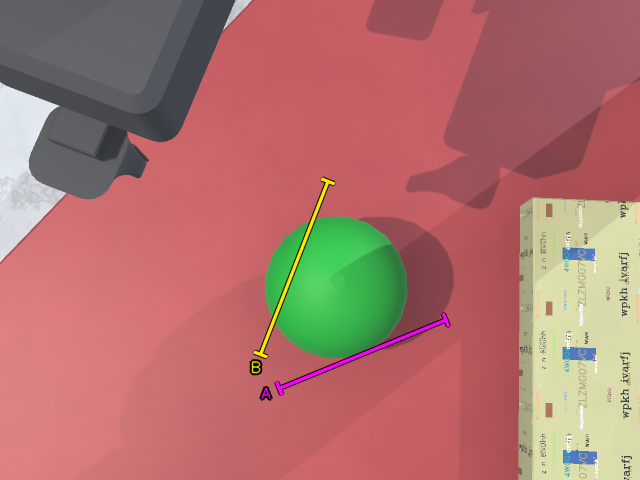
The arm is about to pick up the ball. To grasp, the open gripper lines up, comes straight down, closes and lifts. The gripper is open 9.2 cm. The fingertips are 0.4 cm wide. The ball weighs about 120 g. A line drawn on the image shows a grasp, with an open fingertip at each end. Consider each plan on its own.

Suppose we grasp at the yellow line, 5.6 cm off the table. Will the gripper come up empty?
Yes

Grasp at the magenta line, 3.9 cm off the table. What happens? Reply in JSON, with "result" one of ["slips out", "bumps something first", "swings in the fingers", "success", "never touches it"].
{"result": "never touches it"}
